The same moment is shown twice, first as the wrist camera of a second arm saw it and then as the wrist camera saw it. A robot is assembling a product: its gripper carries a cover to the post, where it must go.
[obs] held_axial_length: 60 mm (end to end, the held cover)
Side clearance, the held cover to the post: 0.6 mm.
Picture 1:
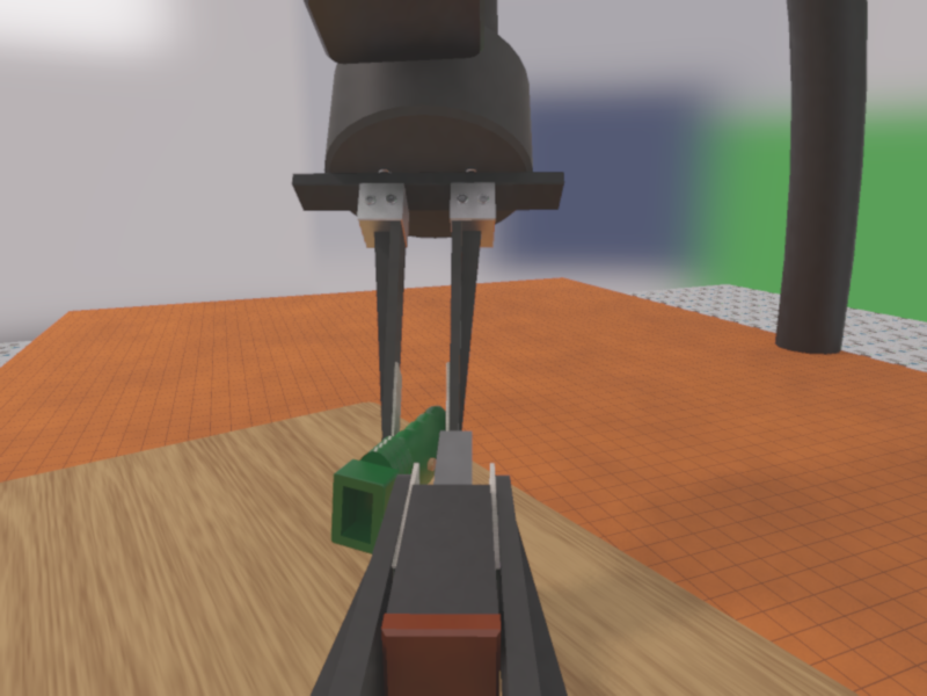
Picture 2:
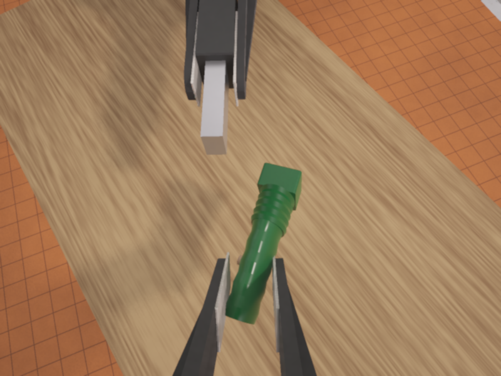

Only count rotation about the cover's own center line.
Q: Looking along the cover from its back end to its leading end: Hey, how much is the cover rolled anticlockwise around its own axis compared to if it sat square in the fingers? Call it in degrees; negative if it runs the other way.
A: +6

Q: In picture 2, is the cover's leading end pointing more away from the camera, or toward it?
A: away

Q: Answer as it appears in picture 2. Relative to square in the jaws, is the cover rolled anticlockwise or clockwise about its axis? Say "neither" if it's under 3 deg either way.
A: anticlockwise
